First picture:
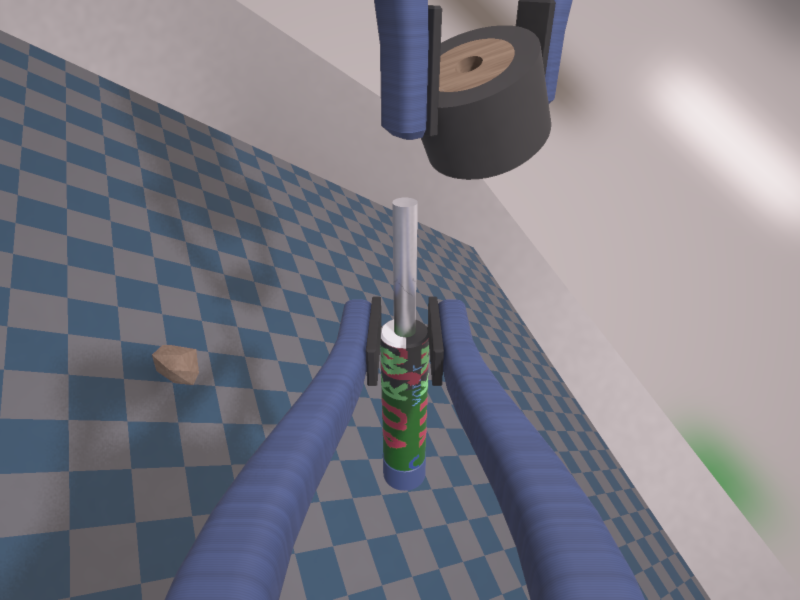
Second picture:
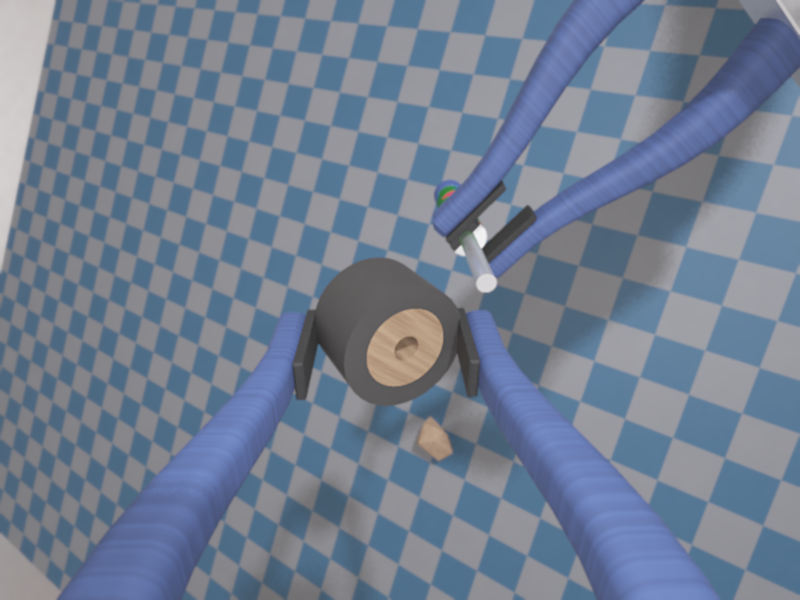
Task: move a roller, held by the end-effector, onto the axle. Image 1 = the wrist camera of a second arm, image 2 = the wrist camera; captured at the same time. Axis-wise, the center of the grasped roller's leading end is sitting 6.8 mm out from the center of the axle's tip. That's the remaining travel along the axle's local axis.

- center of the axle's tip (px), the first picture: (405, 202)
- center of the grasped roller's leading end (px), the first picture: (487, 139)
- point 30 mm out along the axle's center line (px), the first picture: (405, 51)
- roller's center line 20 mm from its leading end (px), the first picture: (469, 66)
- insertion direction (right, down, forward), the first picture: [0.00, 0.85, 0.53]
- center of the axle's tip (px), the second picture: (486, 283)
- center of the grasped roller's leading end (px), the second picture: (369, 312)
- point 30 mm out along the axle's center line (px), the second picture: (510, 340)
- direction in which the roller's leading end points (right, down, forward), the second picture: [-0.48, -0.39, 0.79]
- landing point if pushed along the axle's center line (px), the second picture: (369, 300)
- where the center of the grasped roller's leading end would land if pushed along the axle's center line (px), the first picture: (485, 165)

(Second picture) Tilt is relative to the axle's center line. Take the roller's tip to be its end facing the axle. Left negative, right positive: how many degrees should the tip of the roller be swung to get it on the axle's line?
26°

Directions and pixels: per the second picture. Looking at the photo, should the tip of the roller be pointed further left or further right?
It should be pointed further right.

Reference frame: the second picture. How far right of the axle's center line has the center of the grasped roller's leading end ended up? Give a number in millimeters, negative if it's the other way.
-32.5
